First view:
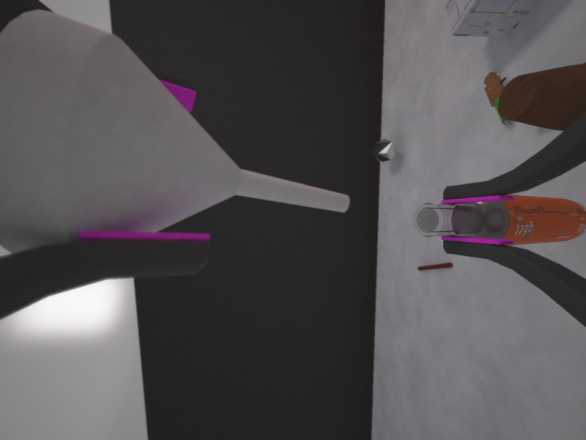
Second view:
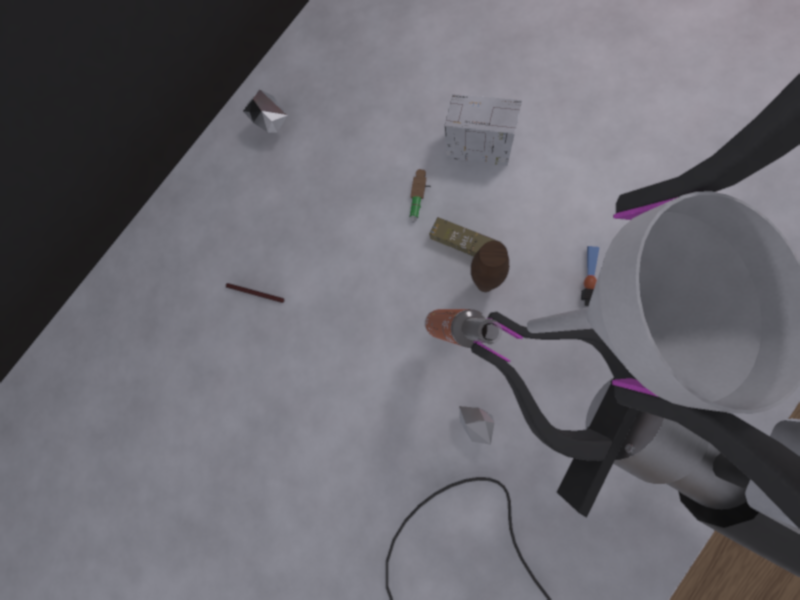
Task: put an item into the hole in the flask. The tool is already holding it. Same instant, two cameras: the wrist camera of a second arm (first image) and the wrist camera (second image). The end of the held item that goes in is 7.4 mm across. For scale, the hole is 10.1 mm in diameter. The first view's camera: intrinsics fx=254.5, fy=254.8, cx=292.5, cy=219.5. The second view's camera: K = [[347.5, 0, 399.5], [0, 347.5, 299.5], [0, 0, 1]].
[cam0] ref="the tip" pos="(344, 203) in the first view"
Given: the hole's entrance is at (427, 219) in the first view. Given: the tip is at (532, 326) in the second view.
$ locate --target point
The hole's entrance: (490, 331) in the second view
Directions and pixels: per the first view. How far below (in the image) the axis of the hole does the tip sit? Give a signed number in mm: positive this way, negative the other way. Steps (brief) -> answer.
Tip at (344, 203), hole at (427, 219)
Gap along the axis ≈ 39.9 mm
Pushed straight in, it lands at (426, 206)
Its miss has a component of 13.8 px up in the image
Scale that way ≈ 2.49 px/mm
Offset = 13.8 / 2.49 = 5.5 mm
=> -5.5
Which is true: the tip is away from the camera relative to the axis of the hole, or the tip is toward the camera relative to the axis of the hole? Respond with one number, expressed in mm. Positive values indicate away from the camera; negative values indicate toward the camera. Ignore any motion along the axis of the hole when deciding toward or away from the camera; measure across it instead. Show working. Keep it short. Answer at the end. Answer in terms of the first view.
The first view: tip at (344, 203), hole at (427, 219)
The second view: tip at (532, 326), hole at (490, 331)
Let g be the gap along the axis, d the offset away from the first view's camera, and s the offset downward in the first view
s ≈ -5.5 mm
In the first view it looks 24.9 mm out along the axis: 0.62 g + 0.79 d + 0.03 s = 24.9
In the second view it looks 17.4 mm out along the axis: 0.4 g - 0.84 d - 0.37 s = 17.4
Solving: g = 39.7 mm, d = 0.6 mm
=> 0.6
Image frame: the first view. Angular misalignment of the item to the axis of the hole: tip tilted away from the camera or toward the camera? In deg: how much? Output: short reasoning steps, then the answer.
If it were straight, the item would be seen about 55° from end-on
It's seen about 57° from end-on
Its back end leans 57 - 55 = 2° away from the camera, so its tip points toward the camera
=> 2 degrees toward
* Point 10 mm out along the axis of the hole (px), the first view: (409, 219)
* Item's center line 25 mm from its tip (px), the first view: (275, 189)
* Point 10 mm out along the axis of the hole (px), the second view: (498, 333)
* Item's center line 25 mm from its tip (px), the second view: (572, 320)
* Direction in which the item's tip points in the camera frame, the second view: [-0.21, 0.16, 0.97]
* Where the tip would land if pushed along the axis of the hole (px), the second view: (494, 322)
